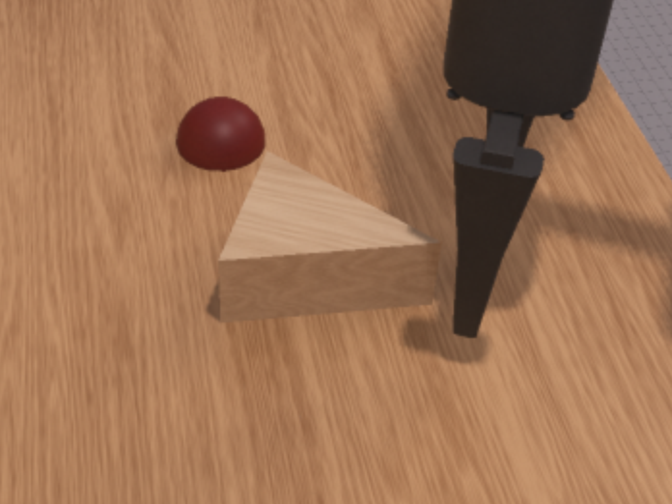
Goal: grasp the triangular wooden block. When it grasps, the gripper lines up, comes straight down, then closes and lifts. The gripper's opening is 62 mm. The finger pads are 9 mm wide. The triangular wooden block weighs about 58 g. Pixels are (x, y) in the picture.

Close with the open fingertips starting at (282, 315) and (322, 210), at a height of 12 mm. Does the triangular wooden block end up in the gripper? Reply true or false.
true
